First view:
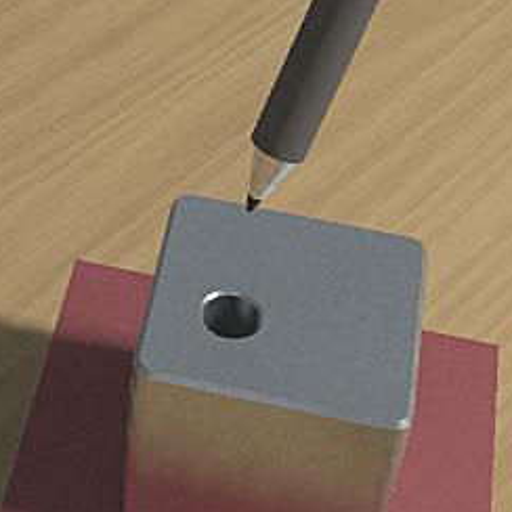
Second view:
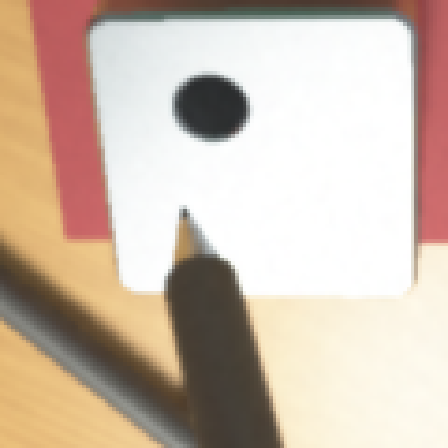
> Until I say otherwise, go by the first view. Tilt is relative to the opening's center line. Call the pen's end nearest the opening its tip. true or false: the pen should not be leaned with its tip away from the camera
false
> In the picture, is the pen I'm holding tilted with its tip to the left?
Yes
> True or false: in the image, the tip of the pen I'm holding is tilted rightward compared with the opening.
False
